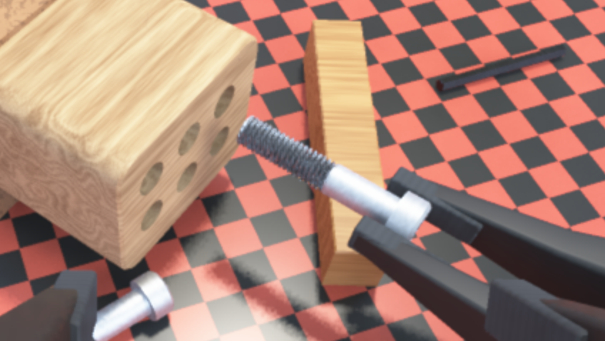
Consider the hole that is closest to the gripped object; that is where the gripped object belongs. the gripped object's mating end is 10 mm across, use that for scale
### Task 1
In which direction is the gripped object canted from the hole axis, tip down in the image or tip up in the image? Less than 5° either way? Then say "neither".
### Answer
neither

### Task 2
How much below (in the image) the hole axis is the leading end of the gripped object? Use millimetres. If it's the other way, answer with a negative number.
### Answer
4.3

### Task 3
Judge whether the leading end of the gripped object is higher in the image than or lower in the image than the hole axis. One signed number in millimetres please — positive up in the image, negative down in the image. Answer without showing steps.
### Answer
-4.3

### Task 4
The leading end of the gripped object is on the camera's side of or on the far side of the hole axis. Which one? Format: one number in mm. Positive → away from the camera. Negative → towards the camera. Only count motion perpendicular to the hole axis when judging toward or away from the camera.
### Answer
-2.9

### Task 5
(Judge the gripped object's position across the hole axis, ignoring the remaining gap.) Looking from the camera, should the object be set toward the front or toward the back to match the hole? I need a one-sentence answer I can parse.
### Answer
It should be set toward the back.

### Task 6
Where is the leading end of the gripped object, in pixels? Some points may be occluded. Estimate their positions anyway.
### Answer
(244, 129)

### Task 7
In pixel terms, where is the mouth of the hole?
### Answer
(224, 101)

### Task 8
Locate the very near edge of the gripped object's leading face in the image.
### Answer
(240, 127)

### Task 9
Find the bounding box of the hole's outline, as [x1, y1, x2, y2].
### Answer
[214, 85, 234, 118]

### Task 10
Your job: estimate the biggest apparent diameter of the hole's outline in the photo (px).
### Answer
37 px

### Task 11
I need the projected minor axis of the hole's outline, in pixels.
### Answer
12 px

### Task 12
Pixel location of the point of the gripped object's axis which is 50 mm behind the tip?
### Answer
(389, 212)

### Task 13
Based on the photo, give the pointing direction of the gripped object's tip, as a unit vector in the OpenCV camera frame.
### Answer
[-0.80, -0.53, 0.28]

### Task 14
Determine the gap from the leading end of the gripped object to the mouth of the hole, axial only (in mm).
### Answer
11.1 mm

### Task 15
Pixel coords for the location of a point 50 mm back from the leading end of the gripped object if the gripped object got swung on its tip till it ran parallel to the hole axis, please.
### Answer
(390, 210)

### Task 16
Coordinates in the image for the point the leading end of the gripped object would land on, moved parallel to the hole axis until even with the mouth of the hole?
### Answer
(215, 112)

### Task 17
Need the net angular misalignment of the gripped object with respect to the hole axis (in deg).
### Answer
1°
